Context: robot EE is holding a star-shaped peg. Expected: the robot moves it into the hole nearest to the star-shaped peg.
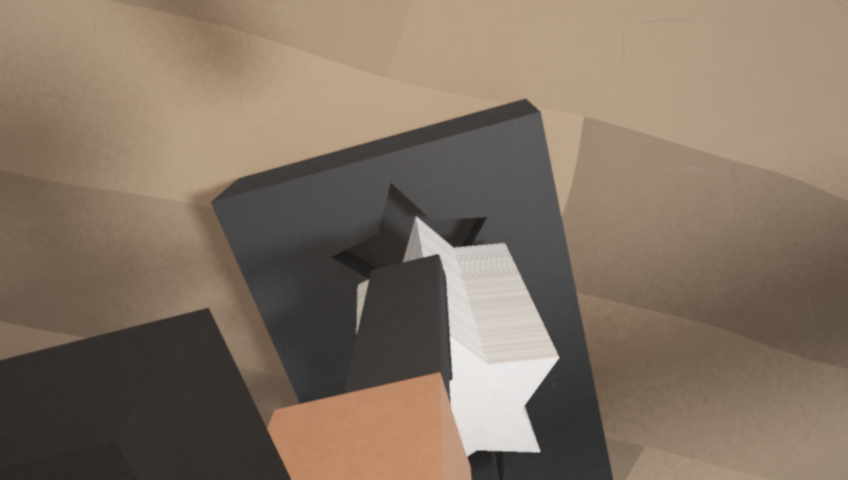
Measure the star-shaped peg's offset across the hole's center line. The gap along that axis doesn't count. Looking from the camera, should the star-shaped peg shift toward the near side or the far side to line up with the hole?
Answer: Near side

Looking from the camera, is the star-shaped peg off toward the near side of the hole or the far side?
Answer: Far side

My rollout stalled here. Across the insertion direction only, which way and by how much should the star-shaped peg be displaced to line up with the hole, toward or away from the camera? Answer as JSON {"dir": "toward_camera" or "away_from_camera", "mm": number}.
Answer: {"dir": "toward_camera", "mm": 3.9}

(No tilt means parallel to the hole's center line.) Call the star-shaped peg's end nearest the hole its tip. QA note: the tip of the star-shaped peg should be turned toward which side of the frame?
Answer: Right

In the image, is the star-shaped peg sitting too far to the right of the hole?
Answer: Yes

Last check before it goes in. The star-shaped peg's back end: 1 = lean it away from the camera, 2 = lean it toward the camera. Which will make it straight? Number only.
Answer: 2

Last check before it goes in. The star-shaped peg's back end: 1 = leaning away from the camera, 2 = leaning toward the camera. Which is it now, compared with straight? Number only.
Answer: 1

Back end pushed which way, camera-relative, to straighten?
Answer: Toward the camera.
